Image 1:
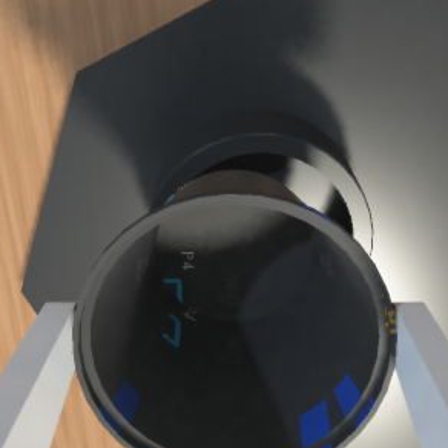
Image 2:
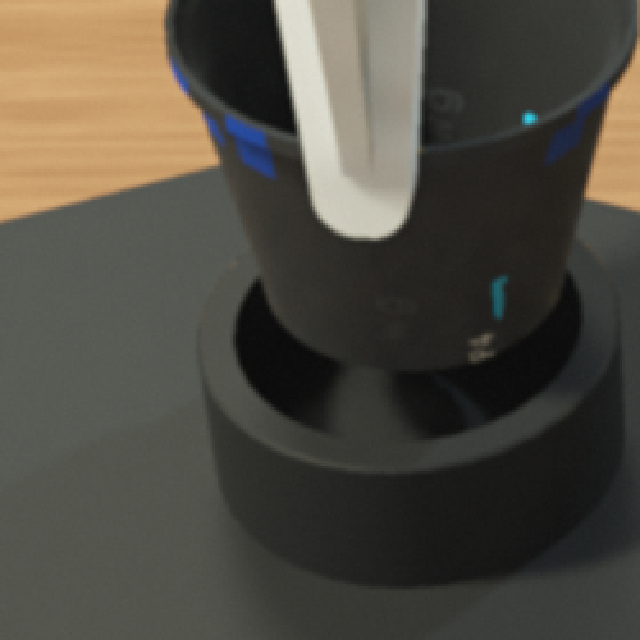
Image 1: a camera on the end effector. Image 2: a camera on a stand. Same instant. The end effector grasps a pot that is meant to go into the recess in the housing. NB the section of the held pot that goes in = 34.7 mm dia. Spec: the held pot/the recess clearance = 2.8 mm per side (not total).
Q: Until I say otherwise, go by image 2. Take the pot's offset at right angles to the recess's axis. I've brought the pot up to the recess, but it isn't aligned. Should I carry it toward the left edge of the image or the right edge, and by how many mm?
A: The left edge, 1 mm

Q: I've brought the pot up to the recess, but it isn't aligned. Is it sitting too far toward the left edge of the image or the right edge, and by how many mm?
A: The right edge, 1 mm

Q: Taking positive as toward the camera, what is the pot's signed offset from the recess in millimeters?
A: -5 mm

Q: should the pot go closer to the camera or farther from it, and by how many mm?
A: closer to the camera, 5 mm

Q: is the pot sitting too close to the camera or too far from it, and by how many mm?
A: too far from the camera, 5 mm

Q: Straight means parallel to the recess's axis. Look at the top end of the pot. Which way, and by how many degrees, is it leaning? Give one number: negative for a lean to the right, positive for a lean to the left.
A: -2°
